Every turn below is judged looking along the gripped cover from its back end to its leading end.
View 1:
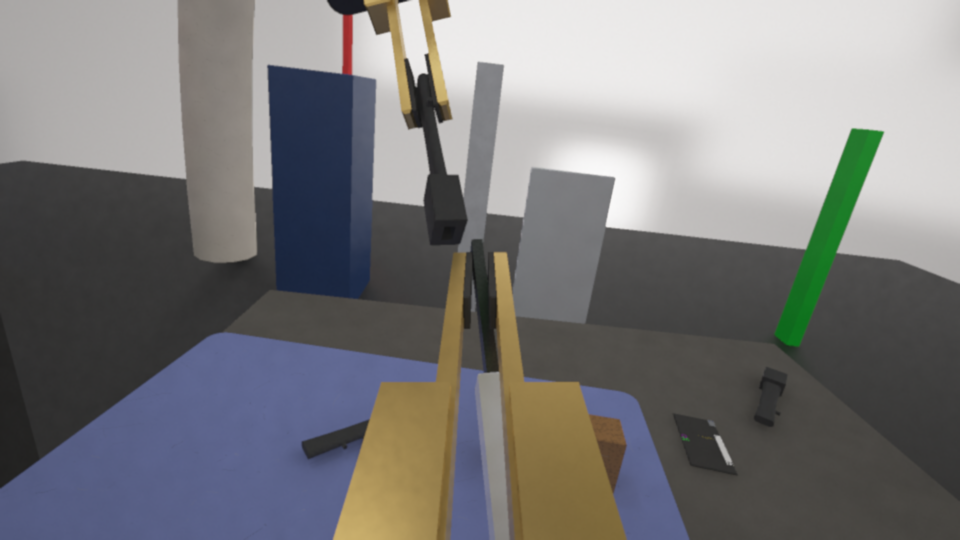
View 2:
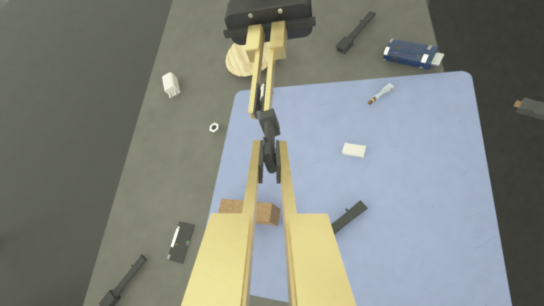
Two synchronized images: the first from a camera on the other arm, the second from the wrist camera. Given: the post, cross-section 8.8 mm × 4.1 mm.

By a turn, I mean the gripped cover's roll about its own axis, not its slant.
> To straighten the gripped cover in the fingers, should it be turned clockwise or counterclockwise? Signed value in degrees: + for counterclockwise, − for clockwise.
-20
